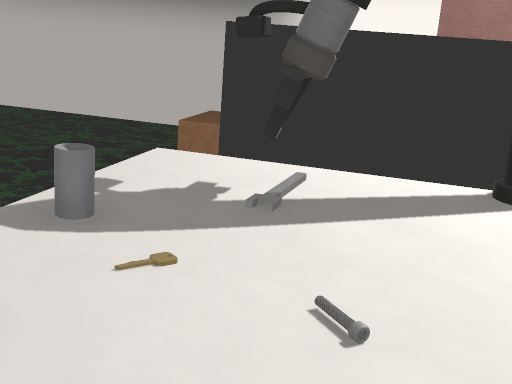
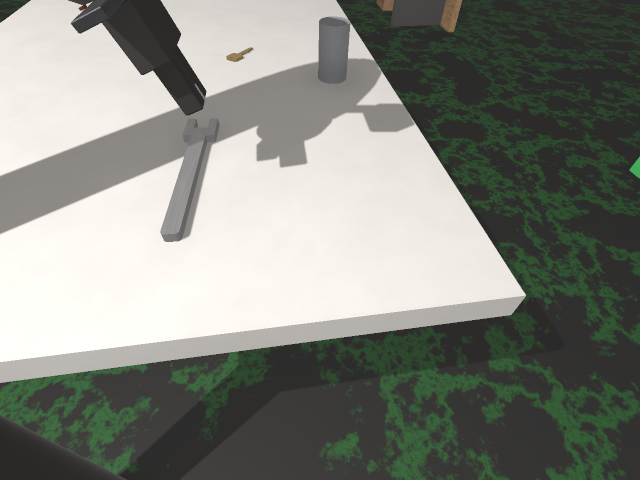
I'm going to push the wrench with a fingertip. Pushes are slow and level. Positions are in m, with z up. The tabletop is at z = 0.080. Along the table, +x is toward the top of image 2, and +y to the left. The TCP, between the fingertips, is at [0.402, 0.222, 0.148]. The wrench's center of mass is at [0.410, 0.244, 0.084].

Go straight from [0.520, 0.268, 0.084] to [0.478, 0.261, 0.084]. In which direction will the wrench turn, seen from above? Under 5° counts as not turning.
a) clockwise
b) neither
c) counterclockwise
b

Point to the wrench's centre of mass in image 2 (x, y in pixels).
[191, 164]
